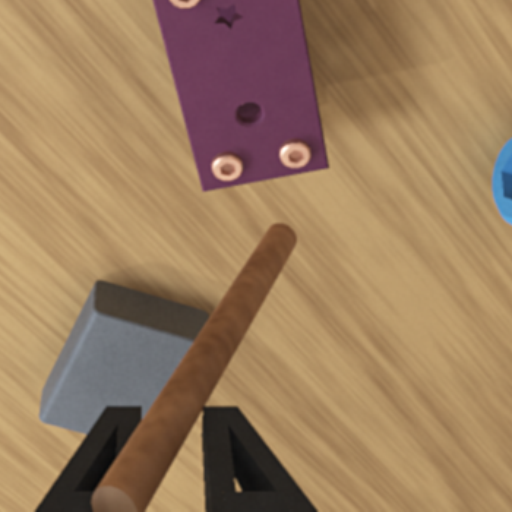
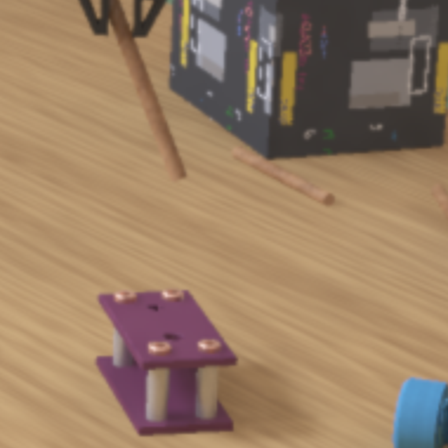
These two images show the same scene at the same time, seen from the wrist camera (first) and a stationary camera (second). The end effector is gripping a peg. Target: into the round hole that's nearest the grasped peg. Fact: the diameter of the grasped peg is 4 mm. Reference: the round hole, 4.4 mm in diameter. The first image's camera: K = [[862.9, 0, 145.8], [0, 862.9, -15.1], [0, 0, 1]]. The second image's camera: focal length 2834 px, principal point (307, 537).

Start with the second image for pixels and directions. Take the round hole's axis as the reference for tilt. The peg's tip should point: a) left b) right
a
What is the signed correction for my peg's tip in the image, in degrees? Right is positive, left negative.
-24°
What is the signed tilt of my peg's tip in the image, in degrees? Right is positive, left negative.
24°
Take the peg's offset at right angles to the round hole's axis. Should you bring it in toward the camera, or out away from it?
In toward the camera
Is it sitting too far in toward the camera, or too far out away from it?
Too far out away from it
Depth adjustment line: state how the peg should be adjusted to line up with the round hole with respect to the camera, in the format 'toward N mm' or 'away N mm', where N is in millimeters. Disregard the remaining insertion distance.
toward 6 mm
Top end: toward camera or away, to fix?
toward
